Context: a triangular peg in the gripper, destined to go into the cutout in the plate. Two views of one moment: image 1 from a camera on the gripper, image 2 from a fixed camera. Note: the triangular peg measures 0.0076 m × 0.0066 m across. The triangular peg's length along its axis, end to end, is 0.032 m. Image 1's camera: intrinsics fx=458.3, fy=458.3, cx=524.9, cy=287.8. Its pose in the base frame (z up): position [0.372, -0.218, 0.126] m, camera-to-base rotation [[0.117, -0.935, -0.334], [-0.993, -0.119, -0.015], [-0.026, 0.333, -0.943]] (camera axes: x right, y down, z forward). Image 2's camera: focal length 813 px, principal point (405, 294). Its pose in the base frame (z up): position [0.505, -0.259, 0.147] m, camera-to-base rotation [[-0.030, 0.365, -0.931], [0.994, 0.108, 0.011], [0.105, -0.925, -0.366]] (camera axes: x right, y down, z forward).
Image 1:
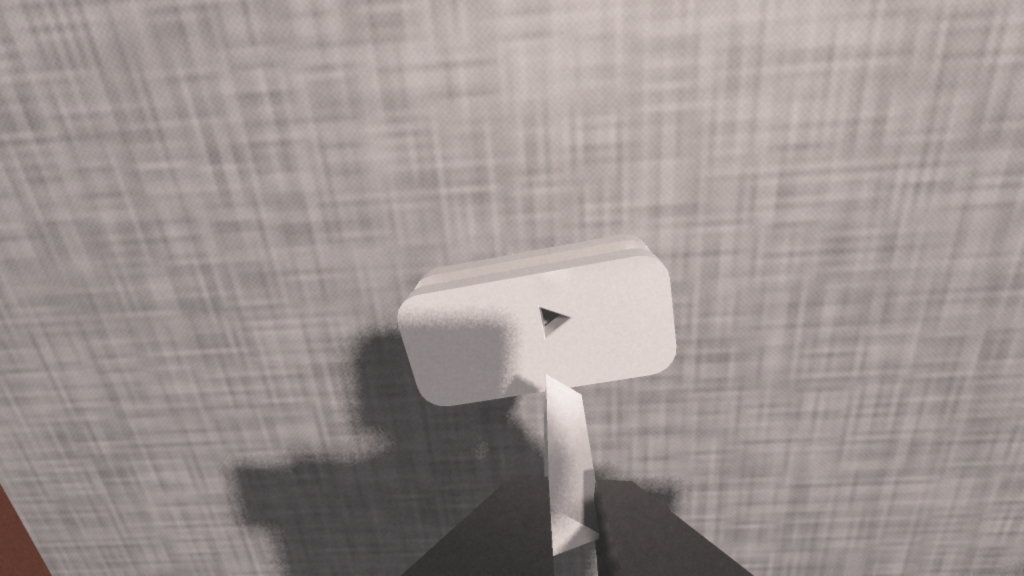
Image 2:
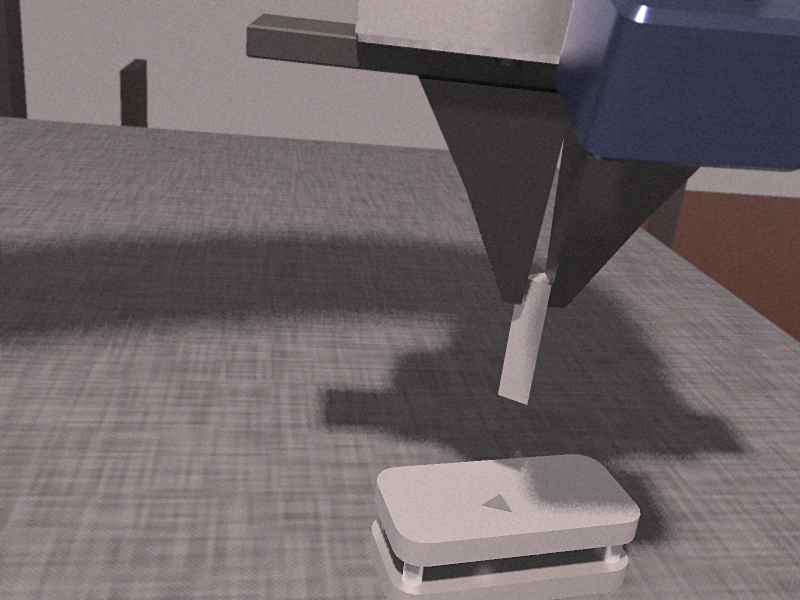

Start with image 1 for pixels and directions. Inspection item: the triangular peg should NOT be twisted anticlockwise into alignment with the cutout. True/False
False

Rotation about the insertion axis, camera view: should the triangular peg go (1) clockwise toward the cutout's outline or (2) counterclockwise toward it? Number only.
2

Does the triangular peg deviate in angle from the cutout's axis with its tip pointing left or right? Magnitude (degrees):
0 deg

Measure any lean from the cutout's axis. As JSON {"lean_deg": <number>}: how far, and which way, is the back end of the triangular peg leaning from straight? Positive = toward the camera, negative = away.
{"lean_deg": 2}

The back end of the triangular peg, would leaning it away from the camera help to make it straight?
Yes

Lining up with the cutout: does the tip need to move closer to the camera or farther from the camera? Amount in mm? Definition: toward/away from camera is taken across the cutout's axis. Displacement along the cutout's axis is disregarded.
closer, 1 mm

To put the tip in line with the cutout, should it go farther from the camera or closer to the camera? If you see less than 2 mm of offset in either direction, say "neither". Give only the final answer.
neither
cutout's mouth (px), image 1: (551, 321)
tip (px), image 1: (557, 393)
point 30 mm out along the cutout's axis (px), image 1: (556, 386)
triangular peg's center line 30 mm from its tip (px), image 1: (565, 523)
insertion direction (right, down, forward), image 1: [0.03, -0.33, 0.94]
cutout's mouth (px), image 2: (498, 503)
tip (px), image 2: (515, 396)
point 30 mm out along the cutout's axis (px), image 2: (515, 401)
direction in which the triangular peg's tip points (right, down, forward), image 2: [-0.11, 0.91, 0.40]
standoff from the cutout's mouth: 31 mm
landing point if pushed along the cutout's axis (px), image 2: (497, 501)
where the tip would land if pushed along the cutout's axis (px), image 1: (552, 323)

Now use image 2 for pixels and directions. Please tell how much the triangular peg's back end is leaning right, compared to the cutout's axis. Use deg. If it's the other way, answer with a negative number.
+1
